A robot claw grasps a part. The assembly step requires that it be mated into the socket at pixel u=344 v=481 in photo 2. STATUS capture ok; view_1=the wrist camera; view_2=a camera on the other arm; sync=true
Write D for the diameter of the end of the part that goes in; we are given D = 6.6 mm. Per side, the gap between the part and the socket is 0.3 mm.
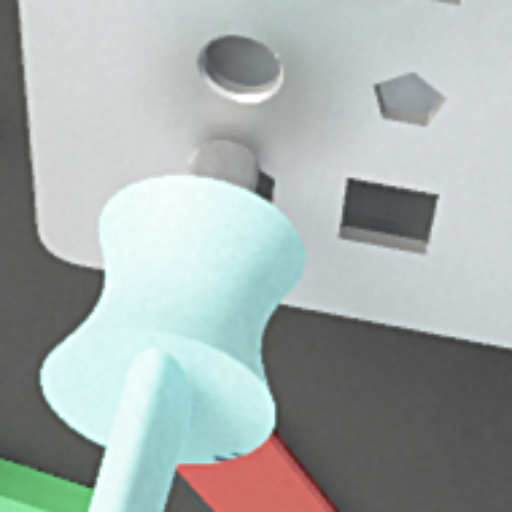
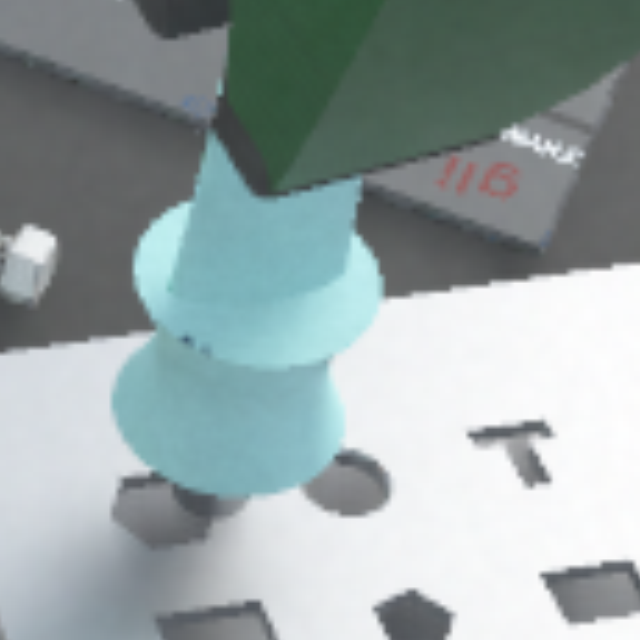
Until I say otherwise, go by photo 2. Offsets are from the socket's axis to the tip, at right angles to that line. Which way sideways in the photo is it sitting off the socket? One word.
left
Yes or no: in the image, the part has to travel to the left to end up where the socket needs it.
No
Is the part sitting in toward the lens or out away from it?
in
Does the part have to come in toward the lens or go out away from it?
out
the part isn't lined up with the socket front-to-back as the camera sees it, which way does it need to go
back, away from the camera
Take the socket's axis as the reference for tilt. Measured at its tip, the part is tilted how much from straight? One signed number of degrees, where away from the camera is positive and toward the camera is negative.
+3°
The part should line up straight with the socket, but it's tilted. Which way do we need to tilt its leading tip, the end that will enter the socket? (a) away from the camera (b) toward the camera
b
